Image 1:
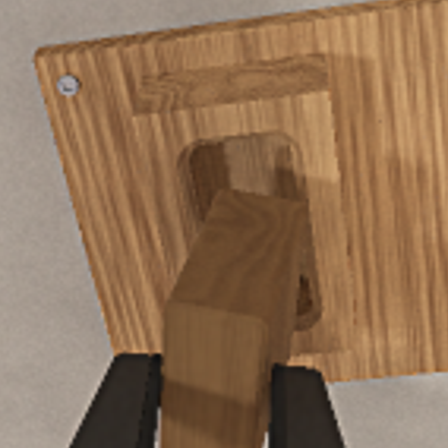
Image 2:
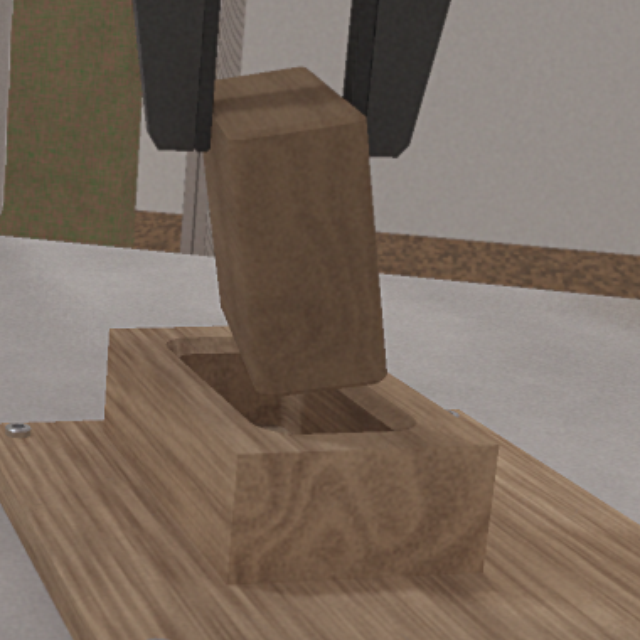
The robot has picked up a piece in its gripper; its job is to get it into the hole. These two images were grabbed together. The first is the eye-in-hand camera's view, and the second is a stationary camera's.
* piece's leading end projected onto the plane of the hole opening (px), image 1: (256, 259)
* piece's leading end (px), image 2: (297, 342)
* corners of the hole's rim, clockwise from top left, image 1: (185, 151), (288, 139), (313, 321), (221, 331)

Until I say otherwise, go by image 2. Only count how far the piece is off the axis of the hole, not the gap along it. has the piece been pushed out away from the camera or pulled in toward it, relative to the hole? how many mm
pulled in toward the camera, 4 mm
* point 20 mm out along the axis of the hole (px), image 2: (293, 237)

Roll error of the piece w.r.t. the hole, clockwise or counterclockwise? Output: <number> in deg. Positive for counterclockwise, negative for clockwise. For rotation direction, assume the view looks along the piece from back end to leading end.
-13

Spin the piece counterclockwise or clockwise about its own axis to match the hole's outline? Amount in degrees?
13° counterclockwise
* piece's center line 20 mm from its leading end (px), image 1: (229, 349)

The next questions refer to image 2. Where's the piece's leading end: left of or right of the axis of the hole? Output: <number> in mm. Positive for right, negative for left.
2
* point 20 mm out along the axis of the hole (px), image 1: (249, 304)

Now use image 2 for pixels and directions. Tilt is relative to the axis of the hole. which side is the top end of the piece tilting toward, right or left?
left
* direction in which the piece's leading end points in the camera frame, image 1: [0.23, -0.61, 0.76]

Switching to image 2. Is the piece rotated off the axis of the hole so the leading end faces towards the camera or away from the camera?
away

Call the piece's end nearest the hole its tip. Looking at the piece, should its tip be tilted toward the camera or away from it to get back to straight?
toward
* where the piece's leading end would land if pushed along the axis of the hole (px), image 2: (293, 388)
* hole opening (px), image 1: (252, 240)
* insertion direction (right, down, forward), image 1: [0.04, -0.59, 0.81]
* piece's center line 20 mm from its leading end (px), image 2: (282, 198)
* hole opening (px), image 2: (281, 379)

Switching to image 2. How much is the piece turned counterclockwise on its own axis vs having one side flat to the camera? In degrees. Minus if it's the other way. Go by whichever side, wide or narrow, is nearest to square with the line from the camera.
8
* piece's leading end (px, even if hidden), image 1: (255, 278)

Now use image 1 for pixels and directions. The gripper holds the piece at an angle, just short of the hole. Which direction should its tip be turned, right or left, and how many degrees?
Left, 11 degrees

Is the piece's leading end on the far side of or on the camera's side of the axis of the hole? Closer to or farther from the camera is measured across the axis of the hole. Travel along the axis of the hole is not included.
far side
